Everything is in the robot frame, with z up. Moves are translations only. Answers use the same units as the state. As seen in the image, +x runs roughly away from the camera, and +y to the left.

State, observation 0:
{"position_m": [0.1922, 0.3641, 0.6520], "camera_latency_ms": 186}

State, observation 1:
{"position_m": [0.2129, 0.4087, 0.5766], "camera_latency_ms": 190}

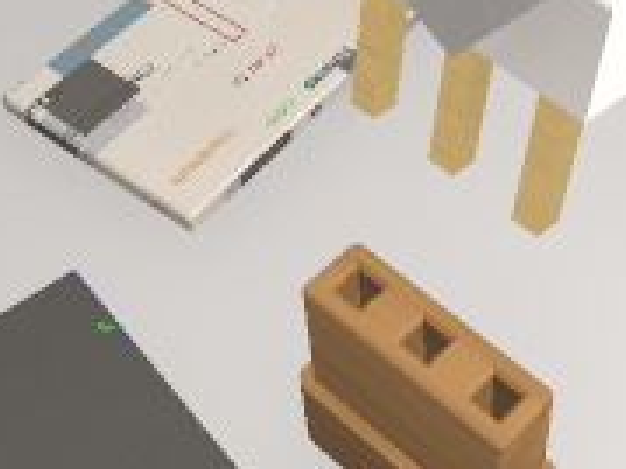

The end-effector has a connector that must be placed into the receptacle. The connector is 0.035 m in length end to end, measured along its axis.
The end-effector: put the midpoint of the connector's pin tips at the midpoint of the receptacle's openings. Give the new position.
[0.2111, 0.4117, 0.5423]

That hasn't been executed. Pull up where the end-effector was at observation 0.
[0.1922, 0.3641, 0.6520]

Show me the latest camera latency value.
190 ms

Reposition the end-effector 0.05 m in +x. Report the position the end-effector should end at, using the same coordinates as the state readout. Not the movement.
[0.2629, 0.4087, 0.5766]
